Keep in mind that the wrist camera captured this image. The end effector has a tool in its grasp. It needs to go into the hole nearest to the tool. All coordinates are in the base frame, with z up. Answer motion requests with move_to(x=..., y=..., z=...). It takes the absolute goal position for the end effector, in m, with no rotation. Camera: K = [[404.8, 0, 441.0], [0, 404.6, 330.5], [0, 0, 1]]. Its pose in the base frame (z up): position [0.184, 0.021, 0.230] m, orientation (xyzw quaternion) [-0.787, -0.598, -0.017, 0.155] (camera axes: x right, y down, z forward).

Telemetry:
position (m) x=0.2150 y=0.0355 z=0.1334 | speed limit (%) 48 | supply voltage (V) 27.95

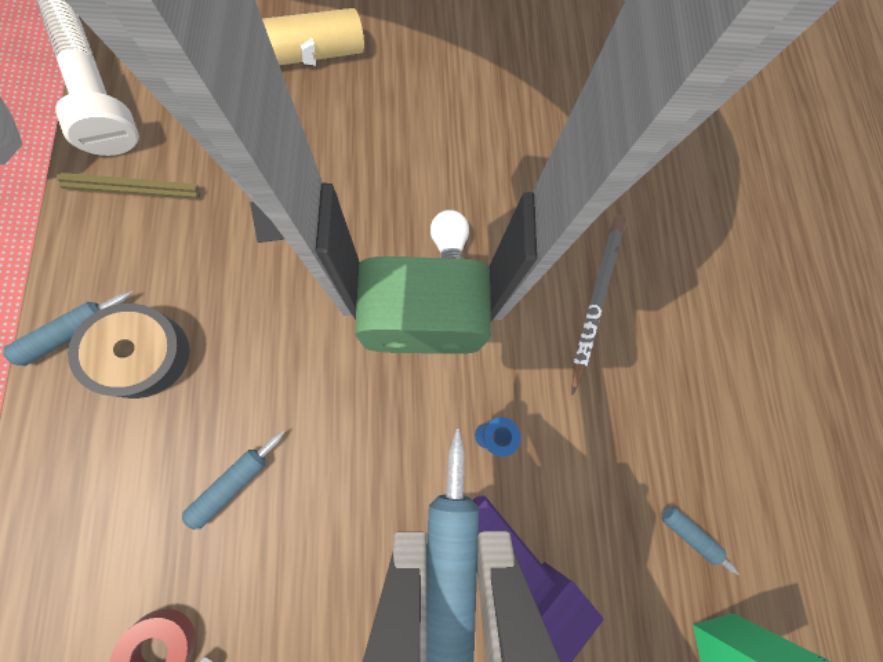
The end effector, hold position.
move_to(x=0.2150, y=0.0355, z=0.1334)
